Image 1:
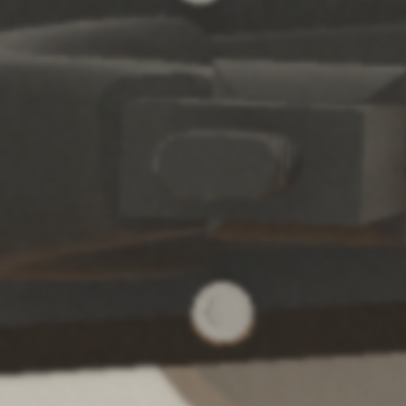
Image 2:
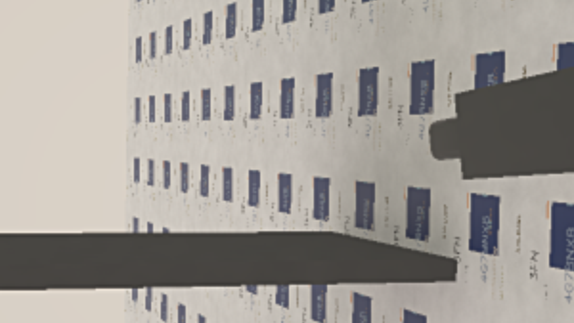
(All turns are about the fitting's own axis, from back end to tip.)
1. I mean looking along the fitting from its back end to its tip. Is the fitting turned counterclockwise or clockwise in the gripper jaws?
counterclockwise
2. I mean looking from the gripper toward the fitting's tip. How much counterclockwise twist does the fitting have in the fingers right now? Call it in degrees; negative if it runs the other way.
5.9
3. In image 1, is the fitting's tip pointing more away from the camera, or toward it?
toward
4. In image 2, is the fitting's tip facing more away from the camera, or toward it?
away
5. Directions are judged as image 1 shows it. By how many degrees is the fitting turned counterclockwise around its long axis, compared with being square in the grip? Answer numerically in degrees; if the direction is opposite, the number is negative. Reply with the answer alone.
-5.9
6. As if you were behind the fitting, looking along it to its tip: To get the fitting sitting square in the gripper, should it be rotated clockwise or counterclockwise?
clockwise
